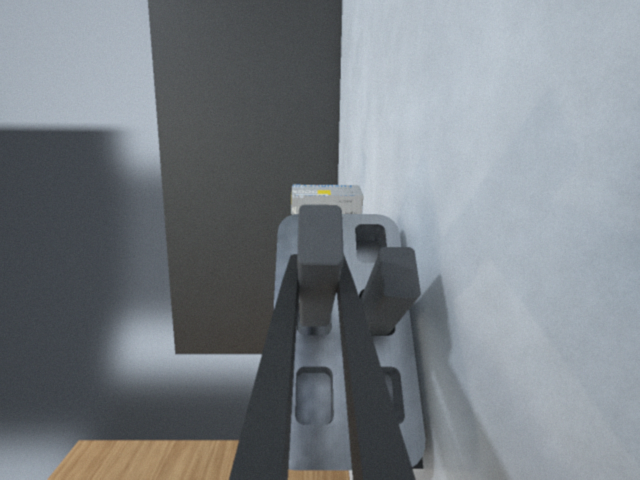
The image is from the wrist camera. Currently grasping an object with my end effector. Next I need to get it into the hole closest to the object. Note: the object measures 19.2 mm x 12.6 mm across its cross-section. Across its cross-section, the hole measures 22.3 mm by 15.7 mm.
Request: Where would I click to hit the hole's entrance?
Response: (314,311)
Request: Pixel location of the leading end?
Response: (314,305)
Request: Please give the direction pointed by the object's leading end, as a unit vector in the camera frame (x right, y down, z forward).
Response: [-0.02, 0.47, 0.88]
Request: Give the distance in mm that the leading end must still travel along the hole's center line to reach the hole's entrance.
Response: 8.6 mm
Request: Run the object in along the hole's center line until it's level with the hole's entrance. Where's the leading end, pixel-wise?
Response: (314,310)
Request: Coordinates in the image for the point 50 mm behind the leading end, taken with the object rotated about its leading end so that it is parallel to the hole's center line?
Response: (317,256)
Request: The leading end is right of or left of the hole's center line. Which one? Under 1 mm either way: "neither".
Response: neither
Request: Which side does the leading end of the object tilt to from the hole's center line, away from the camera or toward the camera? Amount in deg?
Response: 0 degrees
